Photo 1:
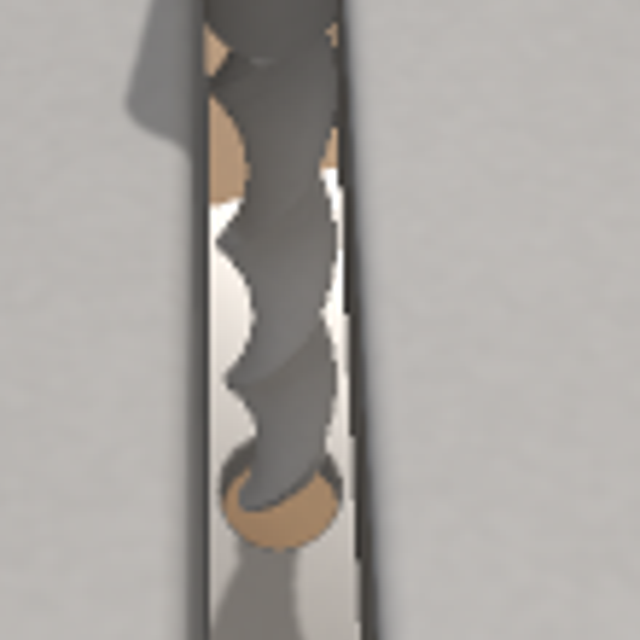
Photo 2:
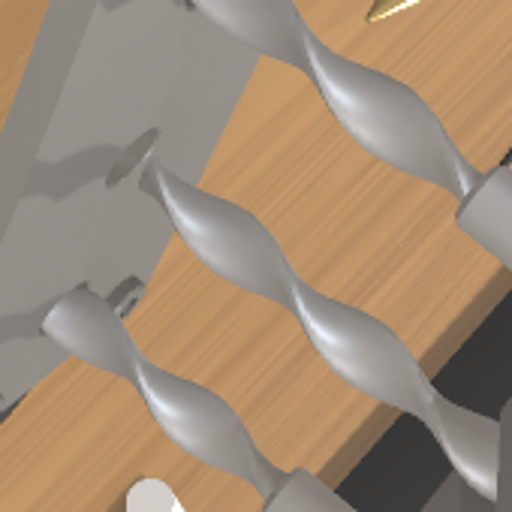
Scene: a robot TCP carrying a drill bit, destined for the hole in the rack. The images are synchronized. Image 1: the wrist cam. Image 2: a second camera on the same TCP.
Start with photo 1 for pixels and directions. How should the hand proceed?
It's lined up and straight, so push it straight in.

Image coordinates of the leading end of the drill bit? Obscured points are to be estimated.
(282, 474)

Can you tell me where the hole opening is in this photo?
(279, 489)

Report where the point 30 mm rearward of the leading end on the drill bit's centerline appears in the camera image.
(273, 135)

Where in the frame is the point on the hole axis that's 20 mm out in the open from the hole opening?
(275, 279)

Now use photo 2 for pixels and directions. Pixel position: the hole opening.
(133, 158)

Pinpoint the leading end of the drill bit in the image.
(149, 173)

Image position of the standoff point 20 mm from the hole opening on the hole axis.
(351, 340)

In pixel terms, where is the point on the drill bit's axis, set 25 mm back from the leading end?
(424, 401)

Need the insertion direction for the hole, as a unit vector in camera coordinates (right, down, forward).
[-0.77, -0.63, 0.06]

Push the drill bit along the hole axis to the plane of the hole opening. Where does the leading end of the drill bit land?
(132, 159)

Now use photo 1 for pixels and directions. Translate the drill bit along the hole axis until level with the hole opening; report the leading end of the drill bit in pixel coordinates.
(282, 489)
